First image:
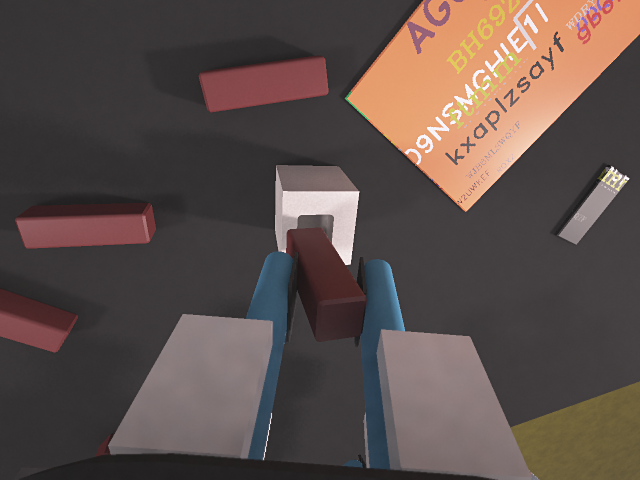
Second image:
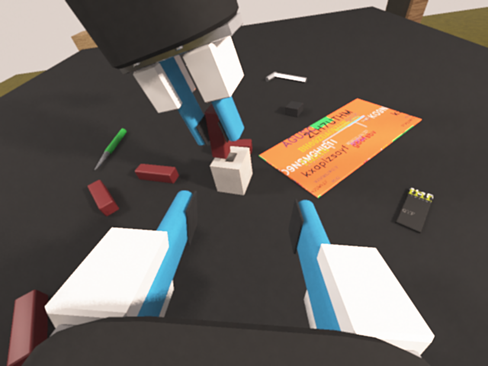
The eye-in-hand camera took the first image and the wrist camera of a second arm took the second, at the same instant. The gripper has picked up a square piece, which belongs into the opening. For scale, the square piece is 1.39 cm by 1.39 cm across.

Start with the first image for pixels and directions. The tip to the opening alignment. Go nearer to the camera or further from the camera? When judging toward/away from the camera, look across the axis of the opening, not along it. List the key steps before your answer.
The first image: tip at (304, 243), opening at (315, 231)
The second image: tip at (221, 154), opening at (228, 156)
Let g be the gap along the axis, d the offset away from the first image's camera, and s the offset to the right in the first image
s ≈ -5.6 mm
In the first image it looks 2.9 mm out along the axis: 0.46 g + 0.89 d + 0.04 s = 2.9
In the second image it looks 3.6 mm out along the axis: 0.79 g - 0.61 d - 0.08 s = 3.6
Solving: g = 4.8 mm, d = 1.0 mm
So: Nearer
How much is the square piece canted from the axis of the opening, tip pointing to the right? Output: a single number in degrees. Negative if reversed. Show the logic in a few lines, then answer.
Tip at (304, 243)
30 mm back along its center line: (325, 287)
If it were straight, that would be at (317, 289)
The difference has a component of 7.9 px to the right
At about 3.26 px/mm, that's 7.9 / 3.26 = 2.4 mm
Its tail end leans asin(2.4 / 30) = 5° that way, so its tip points to the left
So: -5
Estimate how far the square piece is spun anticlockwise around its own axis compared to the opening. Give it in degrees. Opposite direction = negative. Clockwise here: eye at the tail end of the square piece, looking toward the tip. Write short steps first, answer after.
Across its tip, its midline runs from (288, 244) to (319, 242)
Matched to the opening, that would run from (288, 244) to (319, 242)
So it's rolled about 0°
So: 0
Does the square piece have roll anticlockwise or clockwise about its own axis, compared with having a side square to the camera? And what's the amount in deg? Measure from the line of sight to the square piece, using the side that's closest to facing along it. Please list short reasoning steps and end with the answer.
Across its tip, its midline runs from (288, 244) to (319, 242)
Square to the camera, that would run from (289, 250) to (318, 236)
So it's rolled about 25° clockwise
So: Clockwise, 25 deg
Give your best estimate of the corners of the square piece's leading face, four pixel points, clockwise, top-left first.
(288, 230), (320, 228), (318, 256), (287, 259)
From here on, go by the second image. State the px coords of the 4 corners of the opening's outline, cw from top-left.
(224, 151), (237, 152), (233, 162), (219, 160)
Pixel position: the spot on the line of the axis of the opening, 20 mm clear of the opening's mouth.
(224, 139)
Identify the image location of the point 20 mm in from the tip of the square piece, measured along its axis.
(219, 136)
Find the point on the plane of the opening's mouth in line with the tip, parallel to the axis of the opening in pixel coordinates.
(222, 158)
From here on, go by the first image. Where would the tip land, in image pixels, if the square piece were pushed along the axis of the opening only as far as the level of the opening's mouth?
(302, 238)
